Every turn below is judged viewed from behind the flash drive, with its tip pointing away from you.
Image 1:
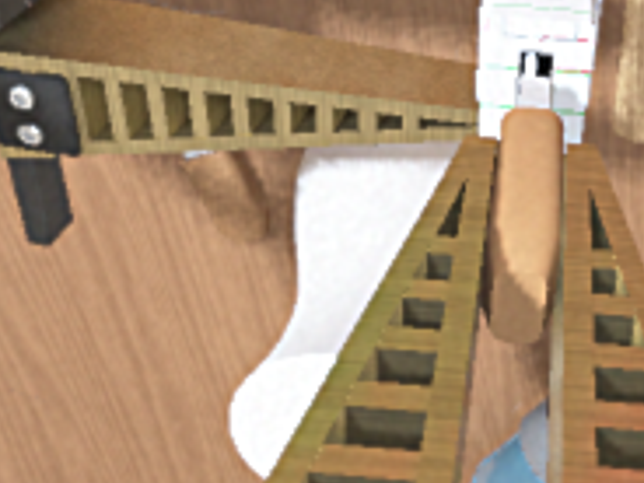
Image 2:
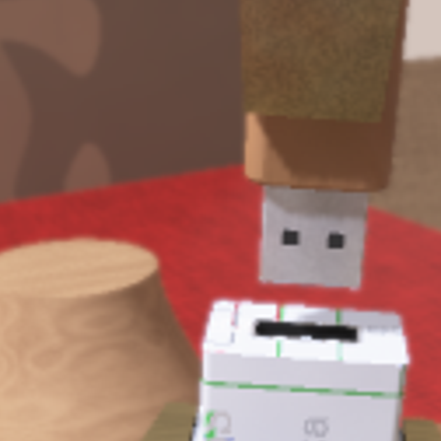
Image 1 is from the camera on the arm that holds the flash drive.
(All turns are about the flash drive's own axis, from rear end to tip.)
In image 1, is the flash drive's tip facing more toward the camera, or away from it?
away
